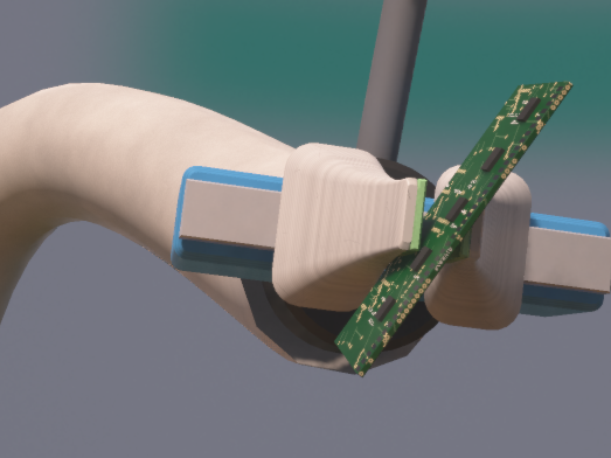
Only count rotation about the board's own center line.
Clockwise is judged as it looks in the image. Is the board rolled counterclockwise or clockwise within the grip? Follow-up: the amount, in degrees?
Clockwise, 27.7 degrees
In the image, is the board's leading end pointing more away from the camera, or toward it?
Toward
